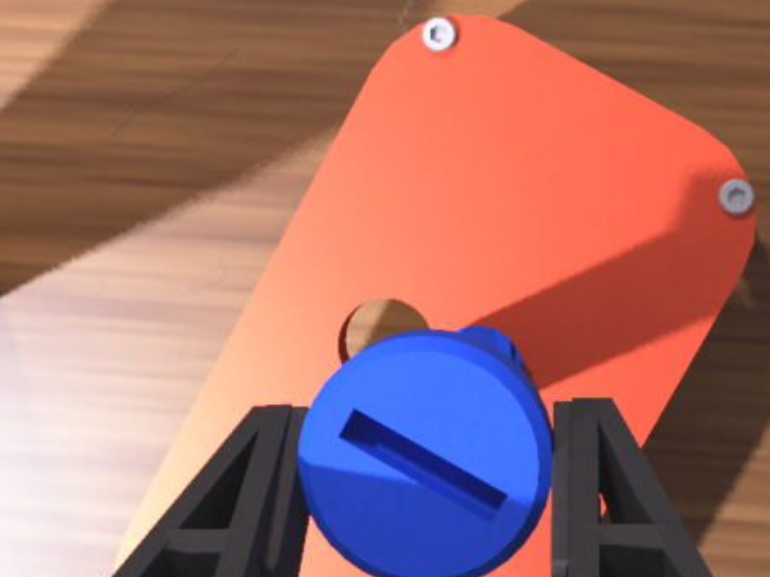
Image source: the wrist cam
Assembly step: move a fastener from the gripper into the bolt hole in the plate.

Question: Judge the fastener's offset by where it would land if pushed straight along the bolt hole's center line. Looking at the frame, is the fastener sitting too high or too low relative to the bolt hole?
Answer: Too low
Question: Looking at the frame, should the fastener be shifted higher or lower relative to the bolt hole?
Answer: Higher
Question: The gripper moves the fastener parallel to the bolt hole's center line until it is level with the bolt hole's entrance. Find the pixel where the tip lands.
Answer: (479, 368)
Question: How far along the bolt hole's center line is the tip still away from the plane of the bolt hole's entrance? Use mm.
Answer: Unclear when looking along the axis: roughly 0 to 12 mm. A side view would settle it.
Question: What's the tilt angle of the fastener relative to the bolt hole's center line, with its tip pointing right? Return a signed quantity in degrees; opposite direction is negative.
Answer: 0
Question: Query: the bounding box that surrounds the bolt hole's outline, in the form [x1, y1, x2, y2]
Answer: [337, 298, 433, 393]
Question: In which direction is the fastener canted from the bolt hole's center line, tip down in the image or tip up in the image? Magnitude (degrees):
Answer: 0°
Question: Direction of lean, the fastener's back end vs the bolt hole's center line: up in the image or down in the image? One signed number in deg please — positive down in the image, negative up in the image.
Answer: 0
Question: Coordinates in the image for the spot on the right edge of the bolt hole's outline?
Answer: (433, 346)
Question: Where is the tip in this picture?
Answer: (478, 369)
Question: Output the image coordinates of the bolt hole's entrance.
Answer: (385, 346)
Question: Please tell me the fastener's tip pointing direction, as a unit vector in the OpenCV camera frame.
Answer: [0.12, -0.09, 0.99]
